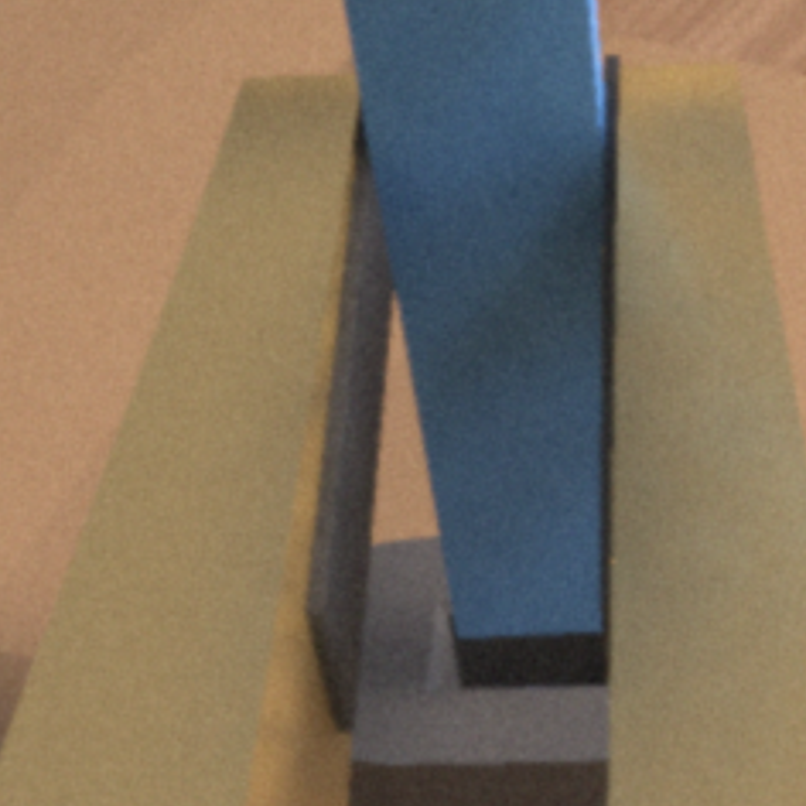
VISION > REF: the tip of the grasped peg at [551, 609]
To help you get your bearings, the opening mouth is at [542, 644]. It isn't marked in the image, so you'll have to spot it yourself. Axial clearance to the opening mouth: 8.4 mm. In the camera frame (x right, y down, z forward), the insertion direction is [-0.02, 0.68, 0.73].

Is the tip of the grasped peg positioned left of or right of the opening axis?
right
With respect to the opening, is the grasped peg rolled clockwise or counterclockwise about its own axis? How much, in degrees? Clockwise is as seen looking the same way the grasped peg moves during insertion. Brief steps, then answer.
Across its leading end, its midline runs from [466, 613] to [636, 605]
Matched to the opening, that would run from [466, 610] to [636, 607]
So it's rolled about 2° counterclockwise
Answer: counterclockwise, 2°
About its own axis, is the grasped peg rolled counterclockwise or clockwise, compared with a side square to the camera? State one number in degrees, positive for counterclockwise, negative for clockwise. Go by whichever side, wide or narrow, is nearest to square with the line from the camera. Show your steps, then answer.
Across its leading end, its midline runs from [466, 613] to [636, 605]
Square to the camera, that would run from [466, 621] to [635, 597]
So it's rolled about 7° clockwise
Answer: -7
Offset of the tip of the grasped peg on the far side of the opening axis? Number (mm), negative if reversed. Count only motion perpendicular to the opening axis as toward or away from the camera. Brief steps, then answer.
Leading end at [551, 609], opening at [542, 644]
Gap along the axis ≈ 8.4 mm
Pushed straight in, it lands at [560, 676]
Its miss has a component of 34.5 px towards the camera
Scale that way ≈ 10.76 px/mm
Offset = 34.5 / 10.76 = 3.2 mm
Answer: -3.2
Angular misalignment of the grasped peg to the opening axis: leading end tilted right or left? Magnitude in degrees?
0°
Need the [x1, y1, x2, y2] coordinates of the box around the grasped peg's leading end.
[465, 583, 636, 635]
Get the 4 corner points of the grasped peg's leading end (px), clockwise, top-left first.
[467, 590], [636, 583], [636, 627], [465, 635]
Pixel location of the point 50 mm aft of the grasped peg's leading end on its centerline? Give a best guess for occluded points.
[483, 87]
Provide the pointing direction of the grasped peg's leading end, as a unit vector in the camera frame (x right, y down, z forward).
[-0.02, 0.68, 0.73]
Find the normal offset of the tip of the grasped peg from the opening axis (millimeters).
3.4 mm
